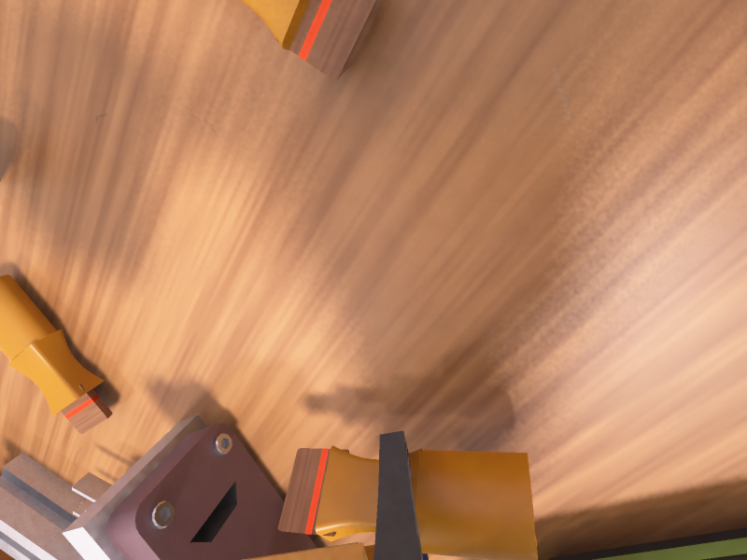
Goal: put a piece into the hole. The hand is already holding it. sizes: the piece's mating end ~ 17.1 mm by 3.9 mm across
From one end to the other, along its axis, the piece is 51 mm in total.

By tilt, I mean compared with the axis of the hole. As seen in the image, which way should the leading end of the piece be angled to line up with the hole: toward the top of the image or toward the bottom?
bottom

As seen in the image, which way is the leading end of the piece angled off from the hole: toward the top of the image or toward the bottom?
top

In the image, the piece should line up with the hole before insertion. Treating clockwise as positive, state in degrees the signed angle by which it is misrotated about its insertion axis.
-29°

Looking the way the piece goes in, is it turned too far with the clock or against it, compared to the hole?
Against it

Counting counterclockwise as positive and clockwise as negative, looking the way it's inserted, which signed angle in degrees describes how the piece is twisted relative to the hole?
29°

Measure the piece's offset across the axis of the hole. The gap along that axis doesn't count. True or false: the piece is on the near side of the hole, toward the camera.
True

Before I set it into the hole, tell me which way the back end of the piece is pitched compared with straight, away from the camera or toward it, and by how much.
Away from the camera by 14°

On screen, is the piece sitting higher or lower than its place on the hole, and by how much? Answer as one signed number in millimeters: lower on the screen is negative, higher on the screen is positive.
+1.9 mm
